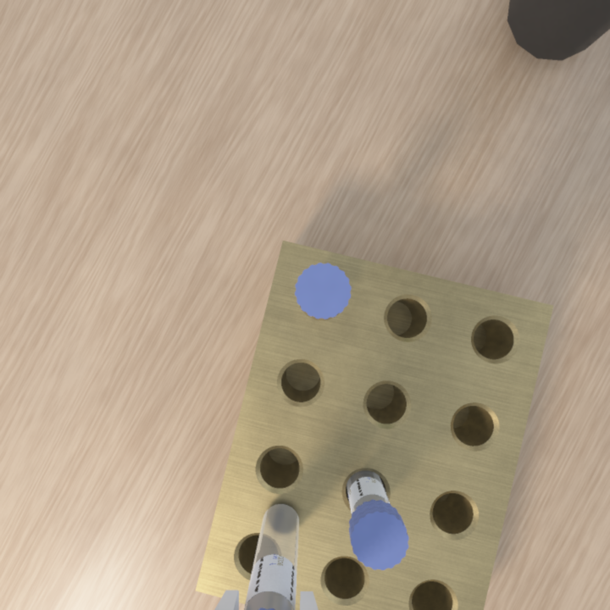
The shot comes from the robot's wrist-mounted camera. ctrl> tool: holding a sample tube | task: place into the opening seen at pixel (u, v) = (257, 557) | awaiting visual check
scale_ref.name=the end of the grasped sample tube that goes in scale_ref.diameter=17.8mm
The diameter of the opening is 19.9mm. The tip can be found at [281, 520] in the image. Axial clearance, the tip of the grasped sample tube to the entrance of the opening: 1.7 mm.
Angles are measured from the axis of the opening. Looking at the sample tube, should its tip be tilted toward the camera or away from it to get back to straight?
away
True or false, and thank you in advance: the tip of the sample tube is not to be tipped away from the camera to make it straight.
False
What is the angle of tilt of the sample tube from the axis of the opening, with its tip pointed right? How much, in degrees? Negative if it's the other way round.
-2
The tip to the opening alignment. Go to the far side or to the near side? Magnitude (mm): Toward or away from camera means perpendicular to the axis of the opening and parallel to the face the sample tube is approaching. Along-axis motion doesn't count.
far side, 20.6 mm
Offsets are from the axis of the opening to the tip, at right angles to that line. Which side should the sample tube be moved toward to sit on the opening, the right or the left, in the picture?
left
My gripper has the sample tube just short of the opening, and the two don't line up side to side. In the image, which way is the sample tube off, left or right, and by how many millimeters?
Right, 7.4 mm
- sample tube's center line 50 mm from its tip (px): [271, 593]
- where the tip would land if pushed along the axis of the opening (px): [281, 519]
